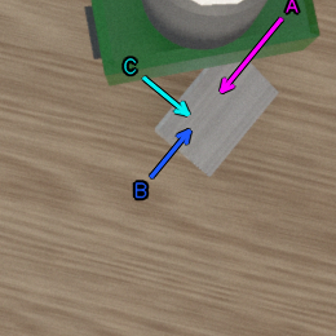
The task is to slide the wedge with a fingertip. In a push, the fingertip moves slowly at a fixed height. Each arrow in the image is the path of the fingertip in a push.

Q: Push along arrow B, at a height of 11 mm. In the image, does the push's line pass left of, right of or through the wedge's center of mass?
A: Through it

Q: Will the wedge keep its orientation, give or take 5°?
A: Yes
